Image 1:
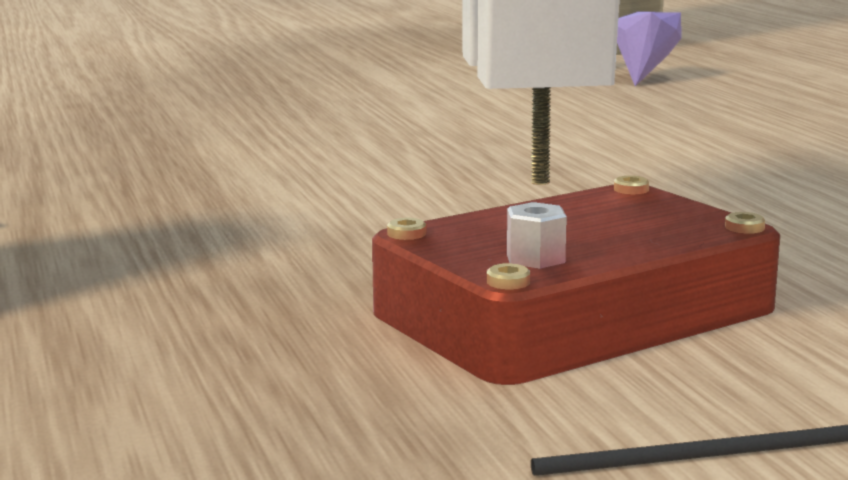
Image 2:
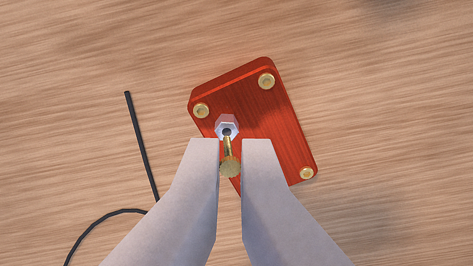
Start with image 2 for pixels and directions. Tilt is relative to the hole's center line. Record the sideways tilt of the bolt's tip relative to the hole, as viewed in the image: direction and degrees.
Left, 4°
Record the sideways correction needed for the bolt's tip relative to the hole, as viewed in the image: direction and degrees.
Right, 4°
